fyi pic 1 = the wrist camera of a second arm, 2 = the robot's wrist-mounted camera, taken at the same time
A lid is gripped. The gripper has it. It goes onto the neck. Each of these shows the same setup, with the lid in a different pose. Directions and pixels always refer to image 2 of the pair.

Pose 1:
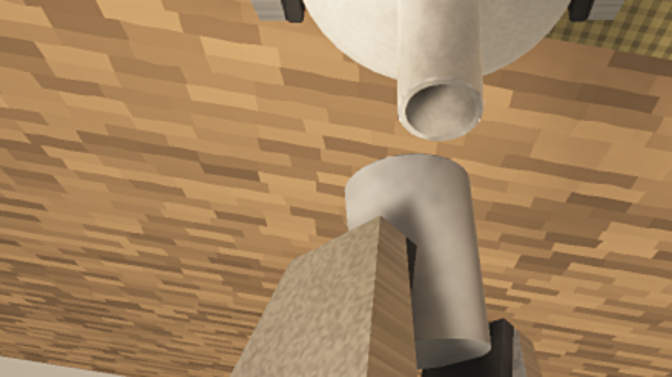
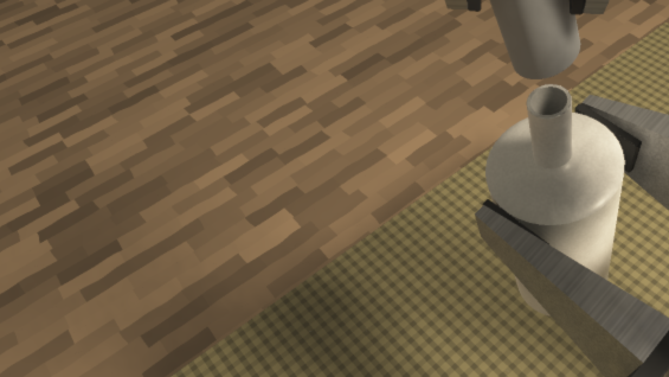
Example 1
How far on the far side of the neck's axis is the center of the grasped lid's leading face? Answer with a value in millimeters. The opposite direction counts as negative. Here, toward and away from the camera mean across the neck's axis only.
5.5
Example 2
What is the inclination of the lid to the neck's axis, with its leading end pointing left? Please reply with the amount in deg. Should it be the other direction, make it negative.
-9
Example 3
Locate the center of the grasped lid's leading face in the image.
(545, 53)

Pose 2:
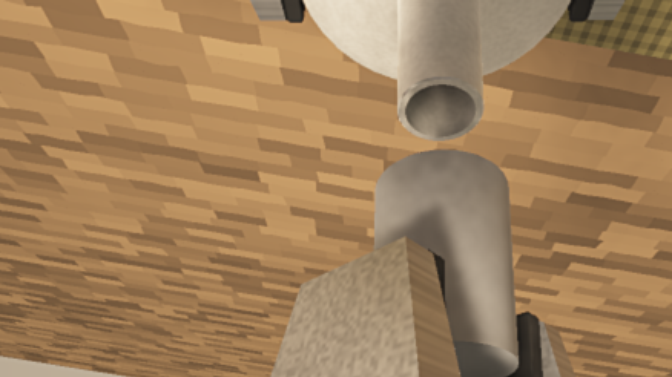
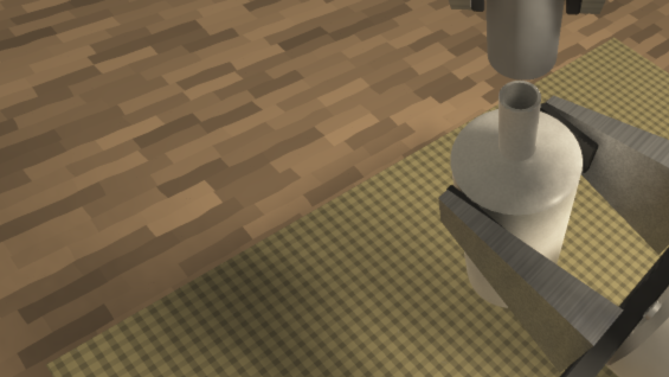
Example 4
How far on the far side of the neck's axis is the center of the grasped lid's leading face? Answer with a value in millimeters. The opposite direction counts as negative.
0.0
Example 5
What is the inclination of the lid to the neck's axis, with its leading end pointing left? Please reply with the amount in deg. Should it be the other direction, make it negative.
0
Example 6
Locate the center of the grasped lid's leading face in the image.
(522, 55)

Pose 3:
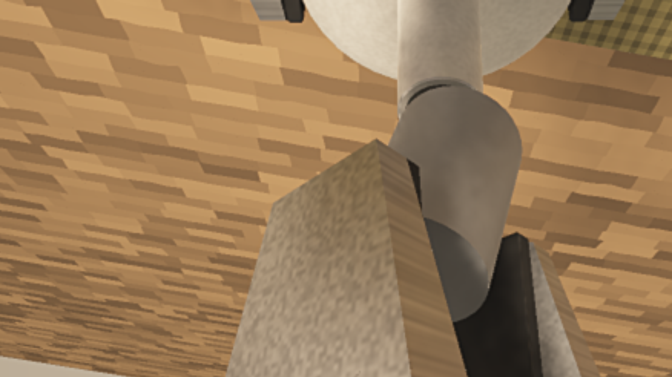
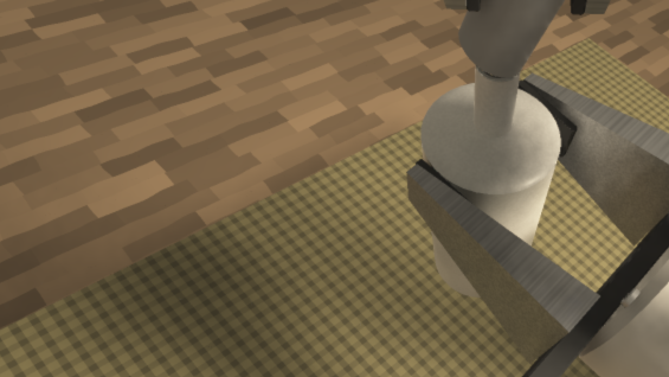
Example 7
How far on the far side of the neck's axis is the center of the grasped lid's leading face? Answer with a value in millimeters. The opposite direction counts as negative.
-1.2
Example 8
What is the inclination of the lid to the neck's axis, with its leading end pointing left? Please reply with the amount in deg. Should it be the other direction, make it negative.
21
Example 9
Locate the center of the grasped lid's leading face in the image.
(491, 49)
